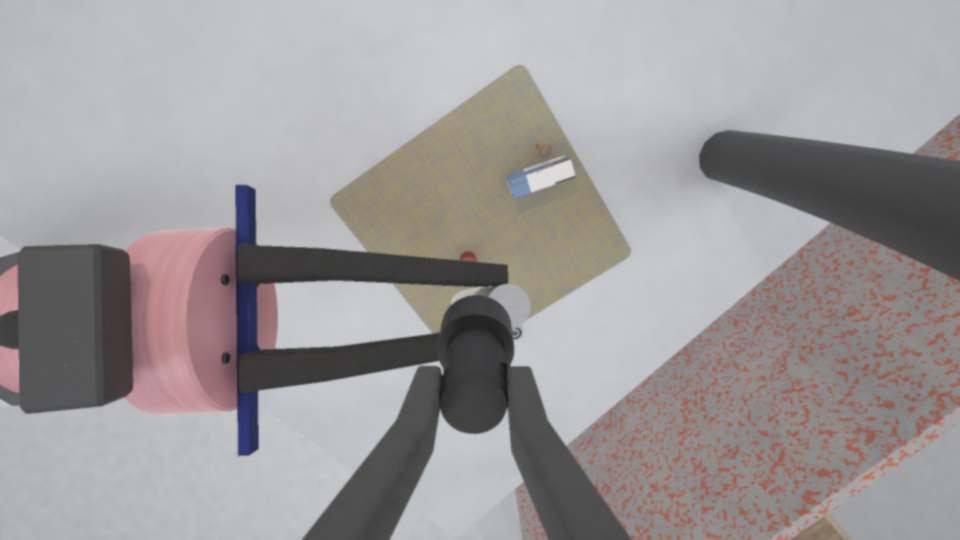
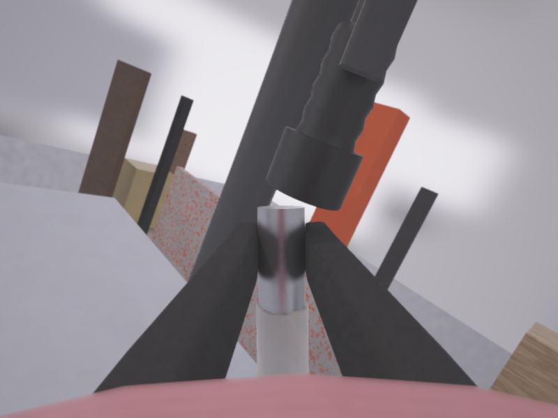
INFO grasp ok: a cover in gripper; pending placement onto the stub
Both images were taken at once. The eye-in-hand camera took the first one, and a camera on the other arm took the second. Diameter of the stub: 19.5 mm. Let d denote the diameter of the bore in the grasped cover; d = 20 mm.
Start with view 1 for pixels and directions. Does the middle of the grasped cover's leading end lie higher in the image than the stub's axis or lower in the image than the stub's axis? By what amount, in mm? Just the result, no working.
Lower, 9 mm
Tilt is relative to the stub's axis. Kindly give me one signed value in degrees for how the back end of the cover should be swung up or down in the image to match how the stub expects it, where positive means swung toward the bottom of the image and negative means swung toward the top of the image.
-22°
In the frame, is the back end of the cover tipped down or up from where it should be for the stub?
down
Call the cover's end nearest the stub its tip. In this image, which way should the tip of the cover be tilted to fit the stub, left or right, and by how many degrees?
Left, 10 degrees
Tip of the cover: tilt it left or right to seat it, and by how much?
Left by 10°
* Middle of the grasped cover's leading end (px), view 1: (476, 327)
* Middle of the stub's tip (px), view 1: (508, 306)
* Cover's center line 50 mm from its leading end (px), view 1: (473, 395)
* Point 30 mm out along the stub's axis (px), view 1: (527, 306)
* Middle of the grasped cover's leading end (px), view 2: (303, 193)
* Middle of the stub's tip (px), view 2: (281, 207)
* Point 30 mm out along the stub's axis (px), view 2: (280, 133)
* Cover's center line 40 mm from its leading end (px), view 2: (347, 84)
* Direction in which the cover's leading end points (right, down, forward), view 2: [-0.35, 0.90, 0.26]
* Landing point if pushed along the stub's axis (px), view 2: (303, 209)
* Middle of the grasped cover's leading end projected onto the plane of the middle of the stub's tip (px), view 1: (474, 327)
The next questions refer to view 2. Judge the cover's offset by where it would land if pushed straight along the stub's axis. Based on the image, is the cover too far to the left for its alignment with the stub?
No
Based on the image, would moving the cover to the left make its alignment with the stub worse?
No
